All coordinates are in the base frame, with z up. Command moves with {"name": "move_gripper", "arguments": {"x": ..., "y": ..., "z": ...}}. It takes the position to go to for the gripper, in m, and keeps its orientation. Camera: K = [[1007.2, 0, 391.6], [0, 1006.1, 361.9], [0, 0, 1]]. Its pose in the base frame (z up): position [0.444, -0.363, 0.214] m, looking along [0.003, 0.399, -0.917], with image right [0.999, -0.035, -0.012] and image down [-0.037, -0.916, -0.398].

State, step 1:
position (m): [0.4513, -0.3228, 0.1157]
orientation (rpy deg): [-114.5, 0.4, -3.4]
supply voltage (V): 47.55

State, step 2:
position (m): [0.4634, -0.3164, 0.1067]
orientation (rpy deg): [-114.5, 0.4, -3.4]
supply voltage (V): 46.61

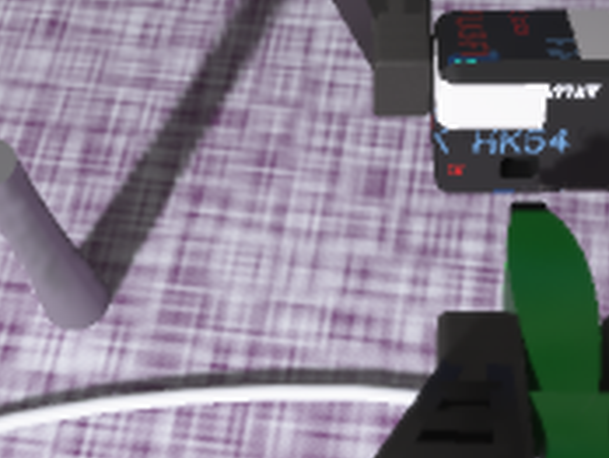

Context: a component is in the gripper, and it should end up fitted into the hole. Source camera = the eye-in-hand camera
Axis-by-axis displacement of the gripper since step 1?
[0.0121, 0.0064, -0.0090]
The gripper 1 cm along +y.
{"name": "move_gripper", "arguments": {"x": 0.4634, "y": -0.3064, "z": 0.1067}}
